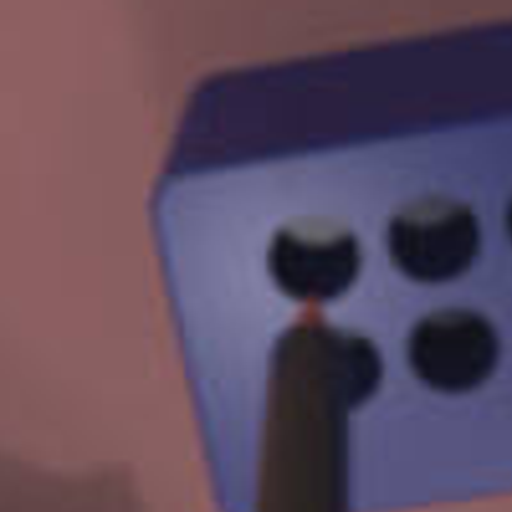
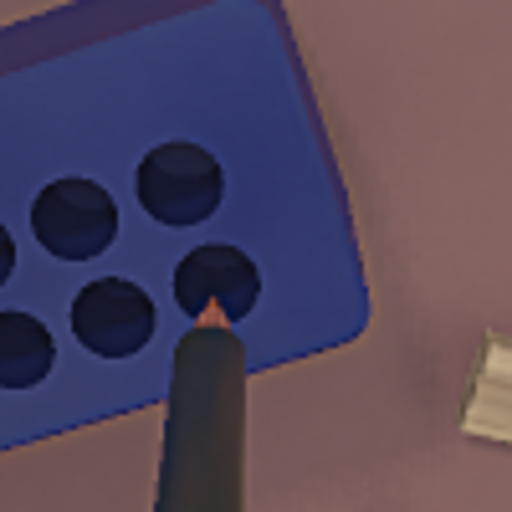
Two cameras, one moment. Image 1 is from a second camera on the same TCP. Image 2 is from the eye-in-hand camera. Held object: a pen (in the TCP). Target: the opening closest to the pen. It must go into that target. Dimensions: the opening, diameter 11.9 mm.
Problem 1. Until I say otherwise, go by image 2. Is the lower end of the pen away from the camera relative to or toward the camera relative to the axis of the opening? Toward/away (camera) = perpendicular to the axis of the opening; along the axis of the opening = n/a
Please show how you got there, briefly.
Image 2: leading end at [214, 302], opening at [216, 284]
Image 1: leading end at [312, 297], opening at [314, 259]
Let g be the gap along the axis, d the offset away from image 2's camera, and s the offset to the right in image 2
s ≈ -0.2 mm
In image 2 it looks 2.3 mm out along the axis: 0.33 g + 0.94 d = 2.3
In image 1 it looks 4.4 mm out along the axis: 0.32 g - 0.94 d - 0.14 s = 4.4
Solving: g = 10.3 mm, d = -1.2 mm
So: Toward

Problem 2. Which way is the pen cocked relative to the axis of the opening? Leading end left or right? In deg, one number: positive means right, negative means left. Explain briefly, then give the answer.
Leading end at [214, 302]
50 mm back along its center line: [202, 472]
If it were straight, that would be at [204, 473]
The difference has a component of 2.0 px left
At about 9.98 px/mm, that's 2.0 / 9.98 = 0.2 mm
Its tail end leans asin(0.2 / 50) = 0° that way
So: 0
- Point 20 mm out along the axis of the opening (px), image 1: [311, 316]
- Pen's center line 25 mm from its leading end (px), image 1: [308, 379]
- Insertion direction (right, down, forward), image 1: [0.03, -0.32, 0.95]
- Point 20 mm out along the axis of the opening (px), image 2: [213, 338]
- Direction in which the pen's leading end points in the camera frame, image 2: [0.04, -0.31, 0.95]
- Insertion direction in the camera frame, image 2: [0.04, -0.31, 0.95]
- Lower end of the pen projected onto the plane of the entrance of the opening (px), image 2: [215, 276]
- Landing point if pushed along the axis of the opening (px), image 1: [314, 268]

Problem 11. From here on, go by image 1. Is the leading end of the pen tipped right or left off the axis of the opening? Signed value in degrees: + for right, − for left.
0

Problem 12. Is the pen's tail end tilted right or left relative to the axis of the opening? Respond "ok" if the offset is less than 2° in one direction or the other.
ok
